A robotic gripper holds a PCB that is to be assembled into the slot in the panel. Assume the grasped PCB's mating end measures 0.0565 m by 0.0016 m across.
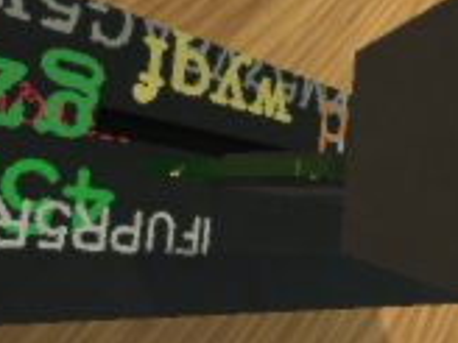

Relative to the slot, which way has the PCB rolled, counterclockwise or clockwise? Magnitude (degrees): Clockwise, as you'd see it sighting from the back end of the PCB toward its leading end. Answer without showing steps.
0°

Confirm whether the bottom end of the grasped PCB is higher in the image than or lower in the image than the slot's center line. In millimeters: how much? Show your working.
Leading end at [320, 195], slot at [285, 159]
Gap along the axis ≈ 6.8 mm
Pushed straight in, it lands at [284, 194]
Its miss has a component of 35.3 px toward the bottom of the picture
Scale that way ≈ 6.69 px/mm
Offset = 35.3 / 6.69 = 5.3 mm
=> lower, 5.3 mm

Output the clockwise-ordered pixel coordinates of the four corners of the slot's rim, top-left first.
[97, 104], [401, 175], [400, 192], [93, 132]

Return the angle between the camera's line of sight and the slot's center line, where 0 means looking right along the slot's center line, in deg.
47°

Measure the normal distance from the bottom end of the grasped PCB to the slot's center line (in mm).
5.3 mm
